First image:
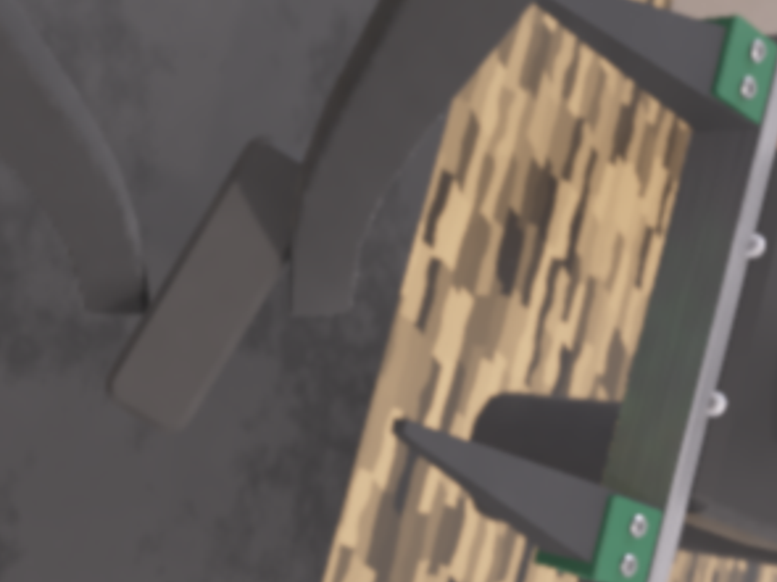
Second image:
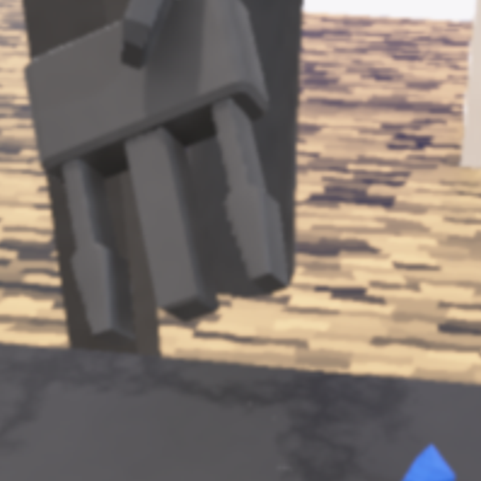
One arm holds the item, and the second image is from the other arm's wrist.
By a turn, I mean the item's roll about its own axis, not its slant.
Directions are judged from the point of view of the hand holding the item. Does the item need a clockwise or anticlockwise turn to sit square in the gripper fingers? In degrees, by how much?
31.6 degrees anticlockwise

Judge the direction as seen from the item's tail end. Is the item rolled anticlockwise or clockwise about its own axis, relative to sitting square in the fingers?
Clockwise

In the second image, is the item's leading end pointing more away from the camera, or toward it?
Toward

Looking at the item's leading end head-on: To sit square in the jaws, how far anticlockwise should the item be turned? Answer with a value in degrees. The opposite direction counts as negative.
-31.6
